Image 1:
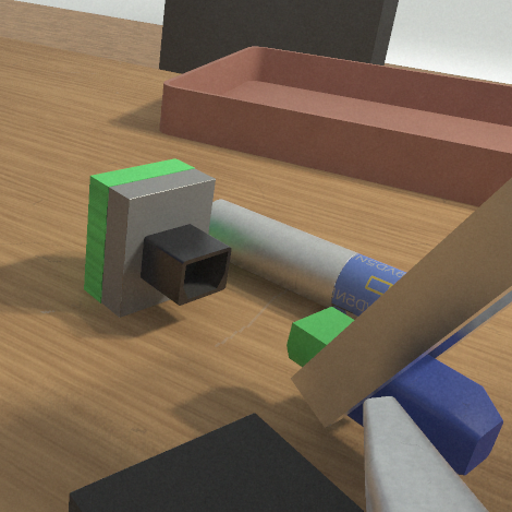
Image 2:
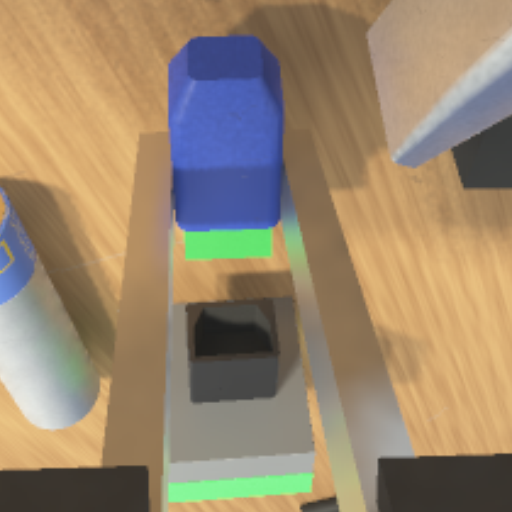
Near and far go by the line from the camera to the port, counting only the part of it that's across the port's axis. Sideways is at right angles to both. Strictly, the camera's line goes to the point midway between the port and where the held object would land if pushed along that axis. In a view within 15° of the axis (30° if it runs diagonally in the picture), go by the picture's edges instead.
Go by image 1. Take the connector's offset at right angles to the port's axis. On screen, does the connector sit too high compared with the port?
Yes

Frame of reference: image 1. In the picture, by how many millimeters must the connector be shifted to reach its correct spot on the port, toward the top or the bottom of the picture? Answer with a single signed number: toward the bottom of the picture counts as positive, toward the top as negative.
+1.8 mm

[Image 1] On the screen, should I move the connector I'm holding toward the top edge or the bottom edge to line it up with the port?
bottom

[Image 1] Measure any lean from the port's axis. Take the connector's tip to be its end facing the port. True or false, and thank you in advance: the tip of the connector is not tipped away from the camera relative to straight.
True
